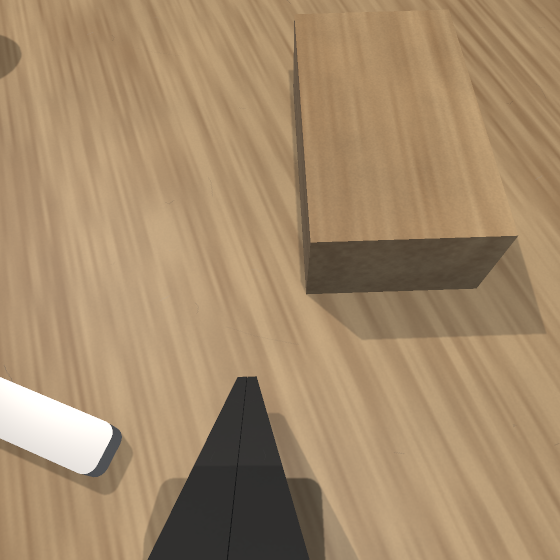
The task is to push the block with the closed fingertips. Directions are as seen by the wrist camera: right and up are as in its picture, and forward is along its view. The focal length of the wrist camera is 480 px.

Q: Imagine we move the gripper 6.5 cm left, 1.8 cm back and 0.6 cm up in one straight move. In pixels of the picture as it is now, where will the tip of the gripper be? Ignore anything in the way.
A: (0, 382)

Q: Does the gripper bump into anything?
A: No
